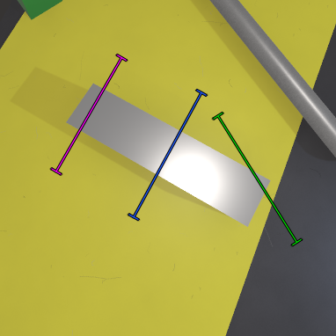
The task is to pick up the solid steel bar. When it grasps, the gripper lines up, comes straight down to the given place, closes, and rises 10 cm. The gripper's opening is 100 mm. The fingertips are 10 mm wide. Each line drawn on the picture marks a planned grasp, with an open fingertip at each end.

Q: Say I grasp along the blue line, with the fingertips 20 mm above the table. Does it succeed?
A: Yes.
